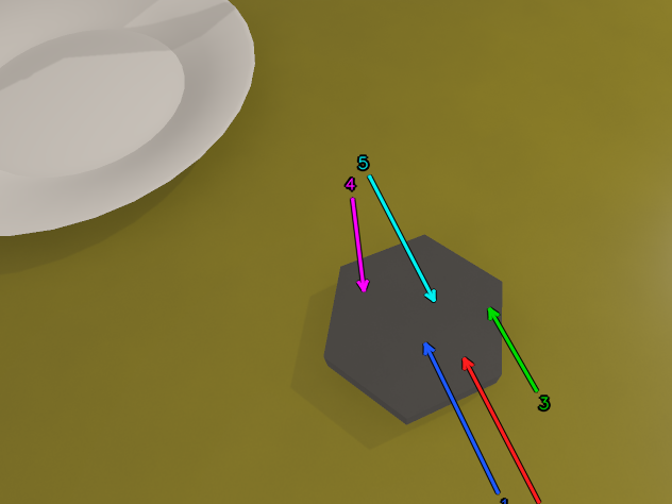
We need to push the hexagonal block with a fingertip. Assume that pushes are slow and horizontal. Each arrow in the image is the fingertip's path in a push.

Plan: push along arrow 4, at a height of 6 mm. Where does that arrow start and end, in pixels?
From (352, 199) to (363, 290)

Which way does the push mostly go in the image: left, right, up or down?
down

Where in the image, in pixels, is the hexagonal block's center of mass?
(416, 323)

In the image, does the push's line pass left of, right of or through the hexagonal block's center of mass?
Left of it

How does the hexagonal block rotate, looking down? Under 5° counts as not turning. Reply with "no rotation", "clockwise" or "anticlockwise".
anticlockwise
